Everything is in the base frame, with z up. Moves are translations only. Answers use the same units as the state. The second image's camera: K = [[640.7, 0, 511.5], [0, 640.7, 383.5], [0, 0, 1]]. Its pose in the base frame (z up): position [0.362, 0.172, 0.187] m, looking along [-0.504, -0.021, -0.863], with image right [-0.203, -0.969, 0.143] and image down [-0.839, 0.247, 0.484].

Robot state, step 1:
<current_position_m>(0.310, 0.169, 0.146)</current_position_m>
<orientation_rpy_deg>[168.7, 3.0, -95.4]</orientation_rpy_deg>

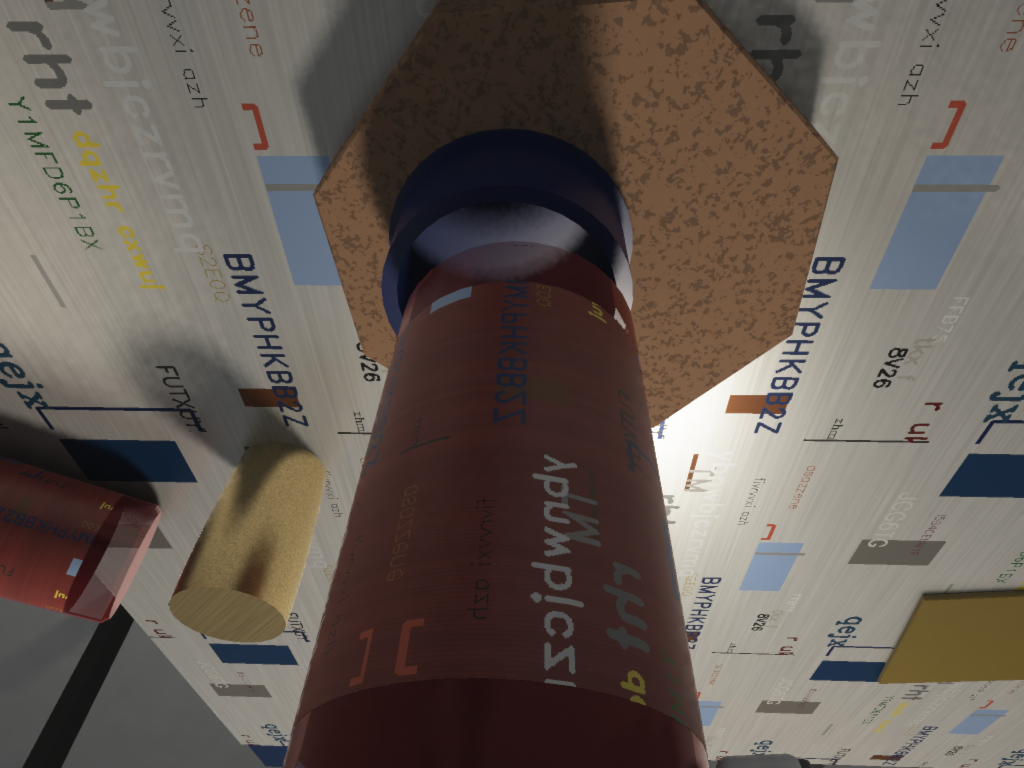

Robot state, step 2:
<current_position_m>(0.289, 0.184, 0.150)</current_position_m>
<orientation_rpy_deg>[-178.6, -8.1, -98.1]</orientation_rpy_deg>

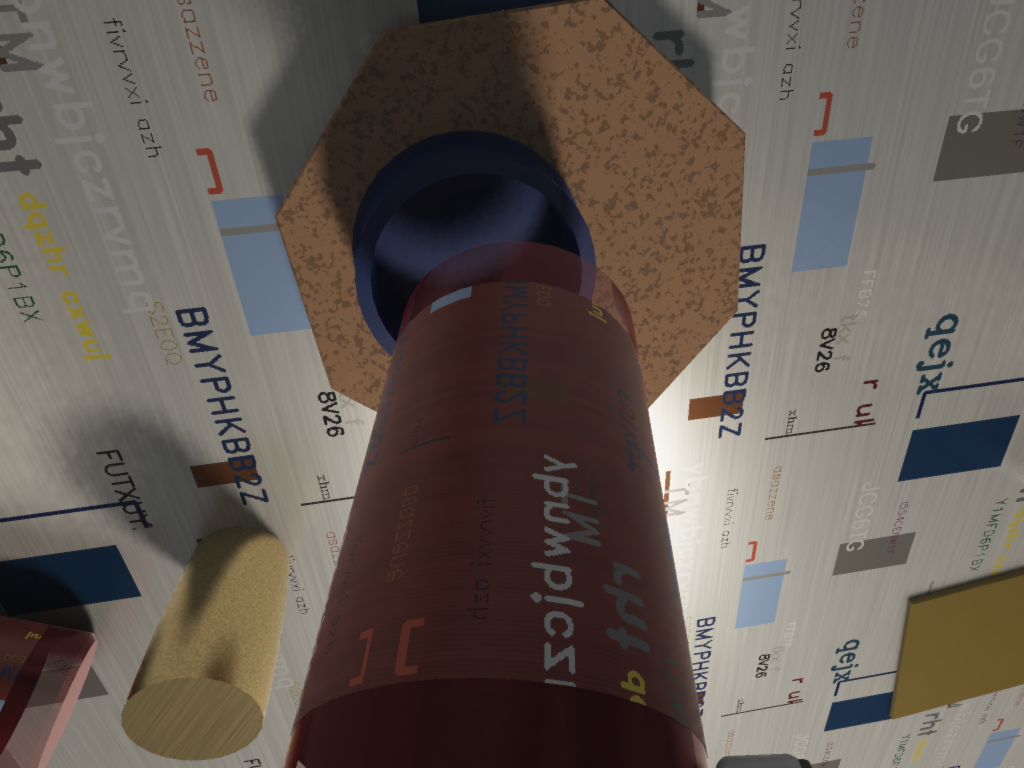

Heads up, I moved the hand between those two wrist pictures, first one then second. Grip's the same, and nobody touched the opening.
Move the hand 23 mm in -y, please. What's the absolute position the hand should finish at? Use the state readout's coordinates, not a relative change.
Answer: (0.289, 0.161, 0.150)

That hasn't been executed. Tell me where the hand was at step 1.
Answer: (0.310, 0.169, 0.146)
